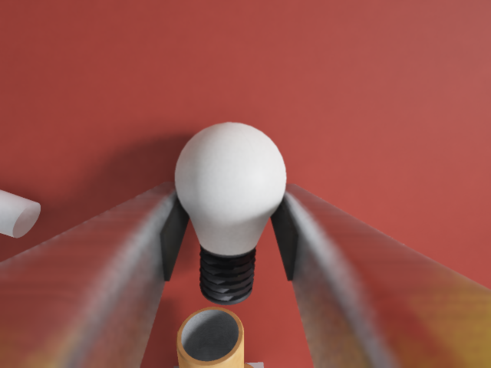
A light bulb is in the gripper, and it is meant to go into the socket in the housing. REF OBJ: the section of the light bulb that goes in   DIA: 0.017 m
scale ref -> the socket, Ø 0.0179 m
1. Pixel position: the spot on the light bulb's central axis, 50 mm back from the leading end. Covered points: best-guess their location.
(233, 124)
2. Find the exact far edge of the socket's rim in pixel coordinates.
(210, 309)
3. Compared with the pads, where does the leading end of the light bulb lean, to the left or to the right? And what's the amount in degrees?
Left, 1 deg
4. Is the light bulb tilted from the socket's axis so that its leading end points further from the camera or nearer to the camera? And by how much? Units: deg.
Nearer, 4 deg
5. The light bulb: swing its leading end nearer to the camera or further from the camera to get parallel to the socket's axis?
Further
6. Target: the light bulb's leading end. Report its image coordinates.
(226, 286)
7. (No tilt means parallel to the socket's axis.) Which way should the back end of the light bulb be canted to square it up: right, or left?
It should be canted left.
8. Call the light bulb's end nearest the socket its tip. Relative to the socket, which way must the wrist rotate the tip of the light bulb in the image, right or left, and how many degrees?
Right, 4 degrees
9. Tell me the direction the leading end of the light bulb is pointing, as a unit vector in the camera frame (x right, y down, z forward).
[-0.06, 0.95, 0.30]
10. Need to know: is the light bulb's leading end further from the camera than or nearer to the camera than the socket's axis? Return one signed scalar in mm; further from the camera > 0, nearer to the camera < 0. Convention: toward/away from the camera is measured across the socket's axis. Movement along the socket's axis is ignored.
4.4
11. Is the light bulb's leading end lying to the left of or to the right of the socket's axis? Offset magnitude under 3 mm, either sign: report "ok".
Right
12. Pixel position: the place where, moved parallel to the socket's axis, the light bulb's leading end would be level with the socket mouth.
(227, 318)
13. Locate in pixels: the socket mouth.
(210, 332)
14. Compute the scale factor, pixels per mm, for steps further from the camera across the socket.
2.8
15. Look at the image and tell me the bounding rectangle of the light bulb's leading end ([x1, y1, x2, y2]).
[201, 271, 250, 305]
